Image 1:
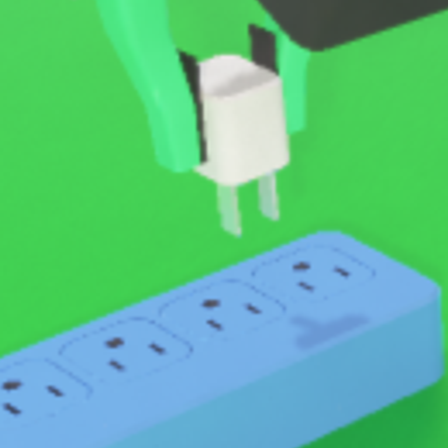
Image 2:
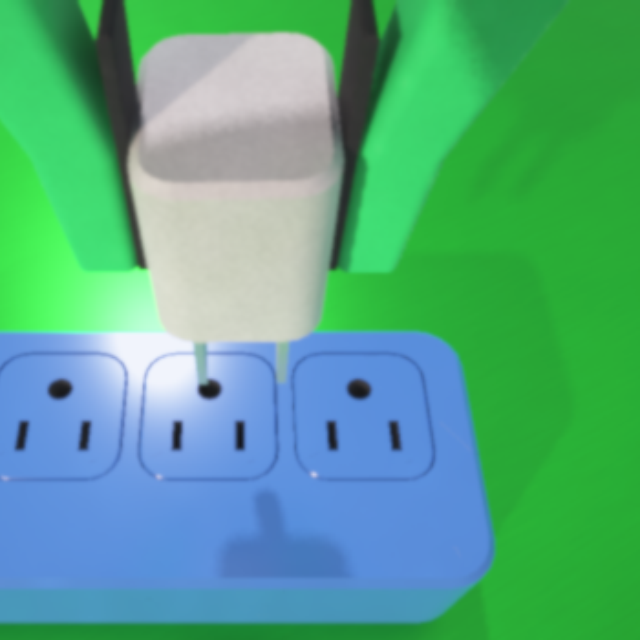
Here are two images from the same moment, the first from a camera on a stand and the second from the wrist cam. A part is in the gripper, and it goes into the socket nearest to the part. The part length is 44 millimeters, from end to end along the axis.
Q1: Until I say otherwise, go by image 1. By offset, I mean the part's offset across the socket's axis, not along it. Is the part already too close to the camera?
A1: No
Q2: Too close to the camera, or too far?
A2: Too far.
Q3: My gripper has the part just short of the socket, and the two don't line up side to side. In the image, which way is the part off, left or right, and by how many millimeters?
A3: Right, 7.0 mm
